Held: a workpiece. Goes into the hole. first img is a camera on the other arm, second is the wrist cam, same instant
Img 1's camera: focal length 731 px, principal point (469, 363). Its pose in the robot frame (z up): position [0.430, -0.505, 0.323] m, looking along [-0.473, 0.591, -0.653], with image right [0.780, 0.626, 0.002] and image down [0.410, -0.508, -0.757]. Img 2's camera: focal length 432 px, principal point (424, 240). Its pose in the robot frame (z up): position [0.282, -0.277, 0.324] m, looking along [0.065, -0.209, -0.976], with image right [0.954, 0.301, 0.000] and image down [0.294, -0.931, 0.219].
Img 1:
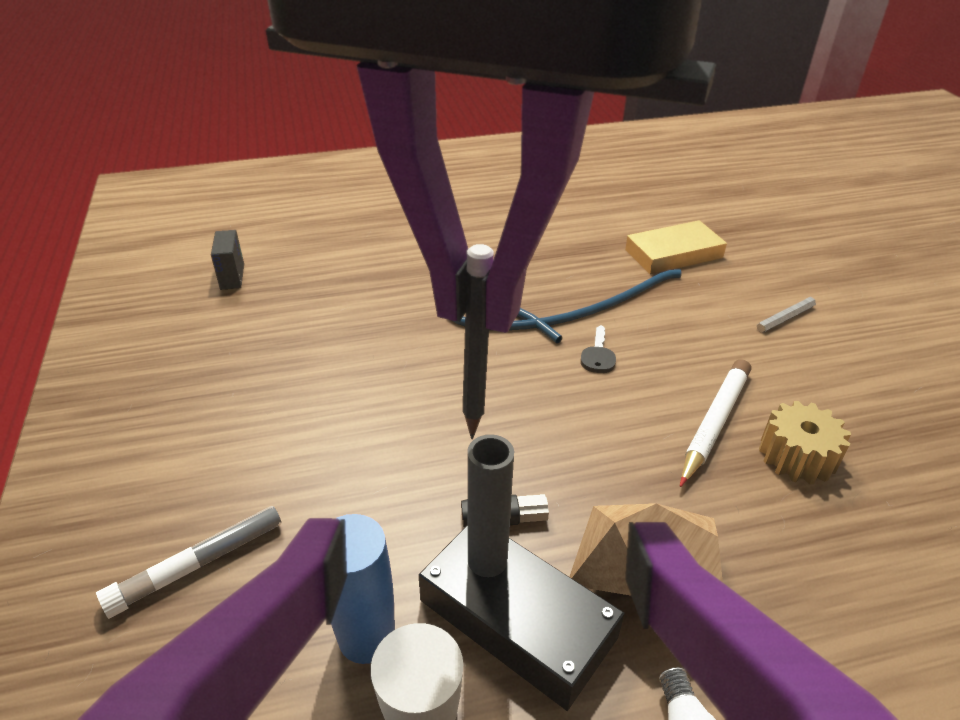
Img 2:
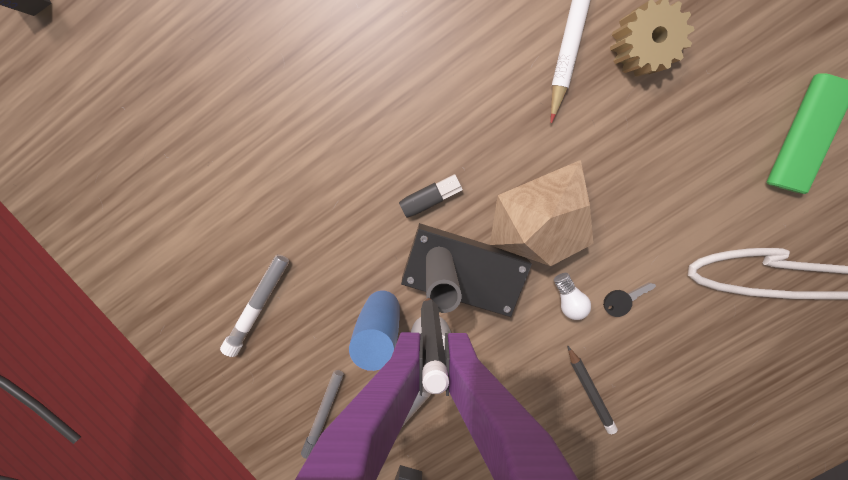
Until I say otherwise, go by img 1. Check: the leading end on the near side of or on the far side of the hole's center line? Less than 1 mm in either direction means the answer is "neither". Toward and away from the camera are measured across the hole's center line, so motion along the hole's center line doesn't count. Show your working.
Img 1: leading end at (472, 438), hole at (490, 451)
Img 2: leading end at (428, 298), hole at (443, 296)
Let g be the gap along the axis, d the offset away from img 1's camera, and s the offset to the right in img 1
s ≈ -7.4 mm
In img 1 it looks 4.7 mm out along the axis: 0.67 g + 0.74 d + 0.01 s = 4.7
In img 2 it looks -0.1 mm out along the axis: 0.35 g - 0.92 d - 0.2 s = -0.1
Solving: g = 3.7 mm, d = 3.1 mm
Answer: Far side
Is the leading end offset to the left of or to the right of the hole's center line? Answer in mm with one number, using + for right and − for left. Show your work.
Leading end at (472, 438), hole at (490, 451)
Gap along the axis ≈ 3.7 mm
Pushed straight in, it lands at (472, 445)
Its miss has a component of 18.9 px left
Scale that way ≈ 2.54 px/mm
Offset = 18.9 / 2.54 = 7.4 mm
Answer: -7.4
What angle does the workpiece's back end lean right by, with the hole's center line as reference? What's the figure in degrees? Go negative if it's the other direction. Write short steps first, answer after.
Leading end at (472, 438)
50 mm back along its center line: (476, 337)
If it were straight, that would be at (472, 339)
The difference has a component of 3.9 px right
At about 2.88 px/mm, that's 3.9 / 2.88 = 1.4 mm
Its back end leans asin(1.4 / 50) = 2° that way, so its leading end points left
Answer: 2
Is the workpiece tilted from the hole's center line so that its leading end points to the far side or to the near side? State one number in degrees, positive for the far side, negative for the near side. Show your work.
If it were straight, the workpiece would be seen about 43° from end-on
It's seen about 45° from end-on
Its back end leans 45 - 43 = 2° to the far side, so its leading end points to the near side
Answer: -2
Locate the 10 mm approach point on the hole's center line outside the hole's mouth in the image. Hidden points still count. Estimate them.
(491, 433)
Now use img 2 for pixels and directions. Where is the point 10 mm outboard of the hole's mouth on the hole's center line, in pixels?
(444, 303)
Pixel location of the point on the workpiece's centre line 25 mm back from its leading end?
(430, 315)
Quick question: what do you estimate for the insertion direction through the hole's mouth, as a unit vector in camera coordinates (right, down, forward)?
[0.00, -0.22, 0.98]
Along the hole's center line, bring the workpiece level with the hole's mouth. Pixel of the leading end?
(428, 295)
